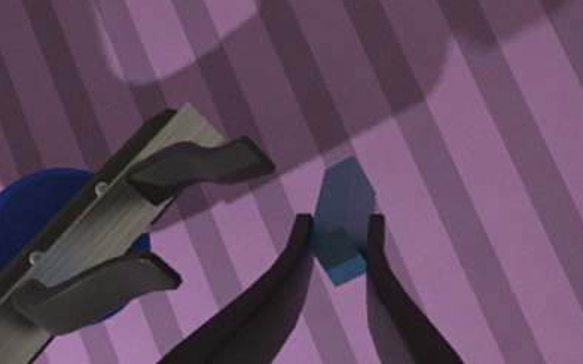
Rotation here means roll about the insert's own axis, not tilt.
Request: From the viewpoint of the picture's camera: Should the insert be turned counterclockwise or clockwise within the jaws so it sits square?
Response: Clockwise

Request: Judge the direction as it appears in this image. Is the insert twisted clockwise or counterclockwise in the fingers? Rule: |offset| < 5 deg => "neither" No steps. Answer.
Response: Counterclockwise

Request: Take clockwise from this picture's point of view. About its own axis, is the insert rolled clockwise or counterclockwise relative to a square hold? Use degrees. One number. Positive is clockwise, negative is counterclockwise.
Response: -28.9

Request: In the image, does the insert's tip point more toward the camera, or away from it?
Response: Away

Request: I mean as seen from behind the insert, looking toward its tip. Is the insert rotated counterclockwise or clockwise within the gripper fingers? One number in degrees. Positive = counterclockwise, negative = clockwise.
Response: +28.9
